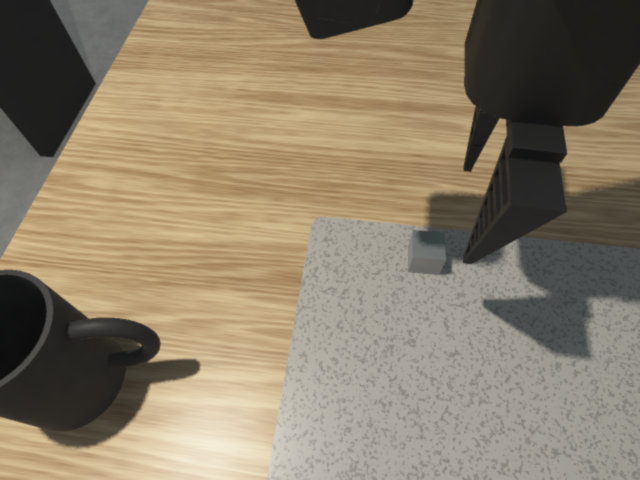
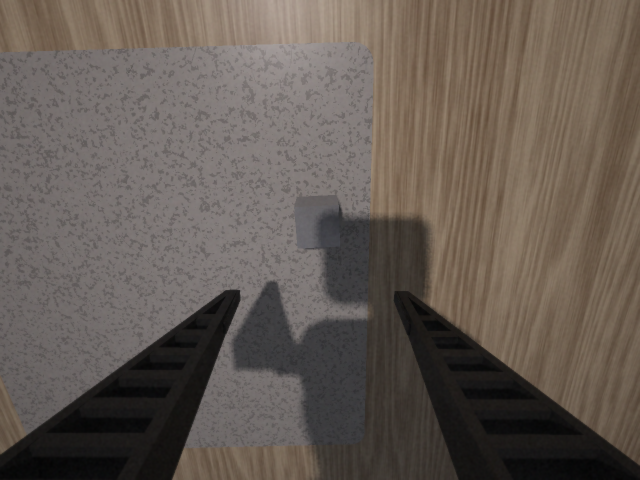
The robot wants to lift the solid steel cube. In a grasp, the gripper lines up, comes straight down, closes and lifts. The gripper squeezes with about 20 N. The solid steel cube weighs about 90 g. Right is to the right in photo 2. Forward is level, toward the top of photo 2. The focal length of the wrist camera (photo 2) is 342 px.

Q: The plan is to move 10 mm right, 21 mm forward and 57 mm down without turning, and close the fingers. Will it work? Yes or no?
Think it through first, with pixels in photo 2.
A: Open fingertips: [277, 208] and [393, 209]
Their height above the table: 10 mm
Way in: clear.
The fingers overlap it by 13 mm from their tips.
Width at the pads: 23 mm
Once gripped, the pads press on it about 5° from head-on.
Weight: about 90 g
Center of mass: [317, 220], 6 mm horizontally from the middle of where it's gripped
The pads can hold that.
Answer: Yes

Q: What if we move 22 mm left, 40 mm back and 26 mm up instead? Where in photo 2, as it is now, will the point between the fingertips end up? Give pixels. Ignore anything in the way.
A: [259, 422]

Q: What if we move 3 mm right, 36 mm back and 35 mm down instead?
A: [323, 321]
